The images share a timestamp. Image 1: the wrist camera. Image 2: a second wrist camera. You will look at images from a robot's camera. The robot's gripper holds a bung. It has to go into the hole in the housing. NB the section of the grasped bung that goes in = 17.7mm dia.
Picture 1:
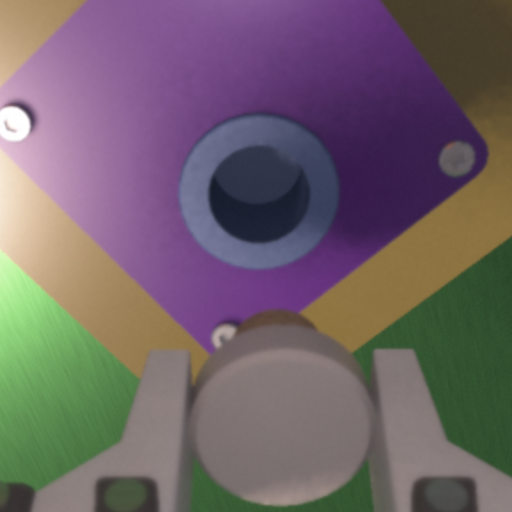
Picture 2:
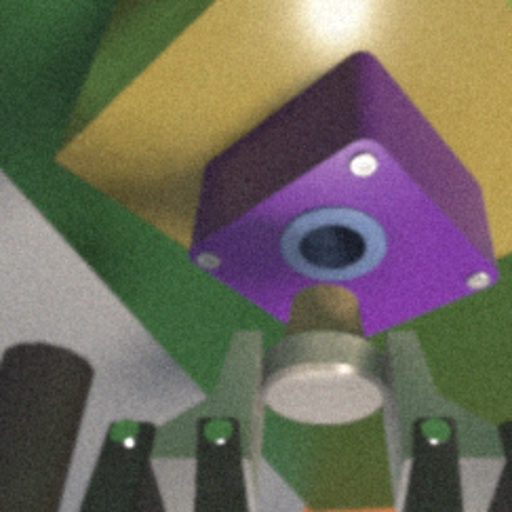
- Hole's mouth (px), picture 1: (259, 195)
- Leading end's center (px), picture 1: (276, 351)
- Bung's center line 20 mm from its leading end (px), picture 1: (281, 422)
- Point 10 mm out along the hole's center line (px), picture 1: (260, 215)
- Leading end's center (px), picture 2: (324, 304)
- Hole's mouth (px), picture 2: (333, 247)
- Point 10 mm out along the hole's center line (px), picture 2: (332, 277)
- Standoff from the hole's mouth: 29.7 mm
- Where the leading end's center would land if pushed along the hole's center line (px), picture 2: (326, 206)
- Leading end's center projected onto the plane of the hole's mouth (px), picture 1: (270, 274)

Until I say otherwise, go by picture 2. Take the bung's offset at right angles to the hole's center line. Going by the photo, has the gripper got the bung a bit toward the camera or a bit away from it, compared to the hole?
A bit toward the camera, 15.1 mm.

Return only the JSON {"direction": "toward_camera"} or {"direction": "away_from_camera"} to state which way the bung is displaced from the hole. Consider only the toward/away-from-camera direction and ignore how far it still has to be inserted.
{"direction": "toward_camera"}

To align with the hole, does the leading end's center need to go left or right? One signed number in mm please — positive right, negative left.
1.8

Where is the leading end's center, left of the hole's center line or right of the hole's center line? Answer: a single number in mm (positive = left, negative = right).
1.8

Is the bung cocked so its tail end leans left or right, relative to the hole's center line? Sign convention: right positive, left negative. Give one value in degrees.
0

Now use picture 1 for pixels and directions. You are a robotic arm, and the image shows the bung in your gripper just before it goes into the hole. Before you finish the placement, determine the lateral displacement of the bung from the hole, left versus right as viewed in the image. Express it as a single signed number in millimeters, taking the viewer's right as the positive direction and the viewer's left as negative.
+1.1 mm

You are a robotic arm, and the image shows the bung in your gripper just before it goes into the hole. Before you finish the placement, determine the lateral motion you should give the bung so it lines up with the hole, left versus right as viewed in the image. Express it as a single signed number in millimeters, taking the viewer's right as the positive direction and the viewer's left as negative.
-1.1 mm
